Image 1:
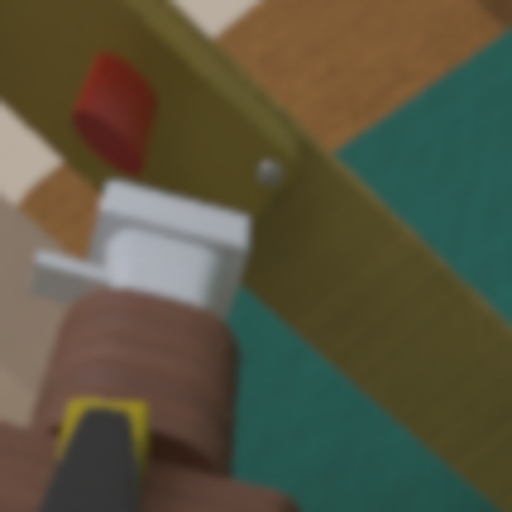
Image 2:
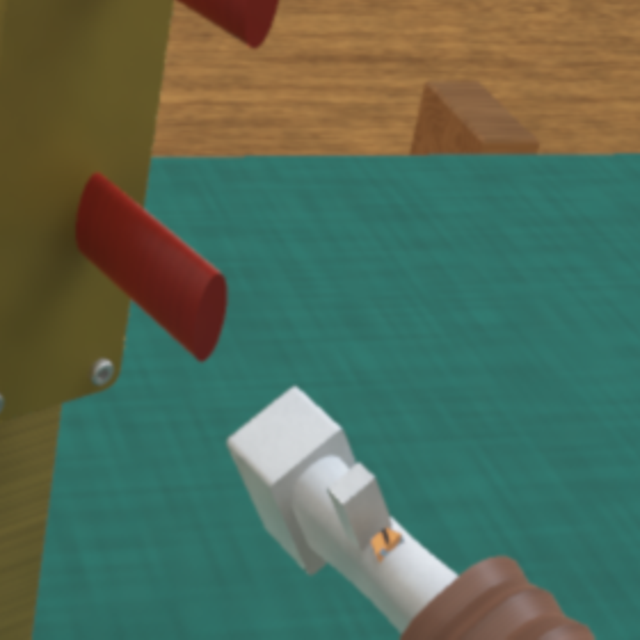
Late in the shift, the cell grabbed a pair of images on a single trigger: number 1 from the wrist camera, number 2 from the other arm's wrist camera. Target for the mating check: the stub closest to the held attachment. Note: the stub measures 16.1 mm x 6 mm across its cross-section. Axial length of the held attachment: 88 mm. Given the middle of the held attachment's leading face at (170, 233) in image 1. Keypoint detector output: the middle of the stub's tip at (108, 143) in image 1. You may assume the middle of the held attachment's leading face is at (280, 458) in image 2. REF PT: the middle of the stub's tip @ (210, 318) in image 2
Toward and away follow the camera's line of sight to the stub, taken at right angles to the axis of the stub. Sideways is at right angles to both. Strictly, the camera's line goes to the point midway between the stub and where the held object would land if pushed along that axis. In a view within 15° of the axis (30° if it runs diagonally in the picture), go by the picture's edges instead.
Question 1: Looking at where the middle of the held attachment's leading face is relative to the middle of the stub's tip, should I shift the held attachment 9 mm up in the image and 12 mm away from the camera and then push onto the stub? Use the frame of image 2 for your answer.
No. That move goes the wrong way. Twist the held attachment 30° clockwise, as seen from its back end. Shift the held attachment 9 mm up in the image and 12 mm toward the camera. Then slide it straight on.
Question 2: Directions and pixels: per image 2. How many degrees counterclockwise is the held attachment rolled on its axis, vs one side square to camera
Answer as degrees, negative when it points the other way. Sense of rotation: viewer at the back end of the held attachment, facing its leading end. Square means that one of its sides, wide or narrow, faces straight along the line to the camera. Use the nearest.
-13
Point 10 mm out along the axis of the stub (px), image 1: (101, 165)
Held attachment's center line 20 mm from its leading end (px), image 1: (158, 296)
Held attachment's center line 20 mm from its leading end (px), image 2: (367, 546)
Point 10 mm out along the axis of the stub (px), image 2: (251, 353)
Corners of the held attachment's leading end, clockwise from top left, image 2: (224, 440), (295, 383), (332, 475), (265, 530)
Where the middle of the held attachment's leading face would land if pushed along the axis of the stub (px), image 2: (208, 392)
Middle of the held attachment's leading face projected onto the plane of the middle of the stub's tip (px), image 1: (176, 189)
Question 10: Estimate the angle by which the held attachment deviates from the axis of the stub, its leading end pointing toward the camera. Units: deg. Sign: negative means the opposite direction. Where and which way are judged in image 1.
2
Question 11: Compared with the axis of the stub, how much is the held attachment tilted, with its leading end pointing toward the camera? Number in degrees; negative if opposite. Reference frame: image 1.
2
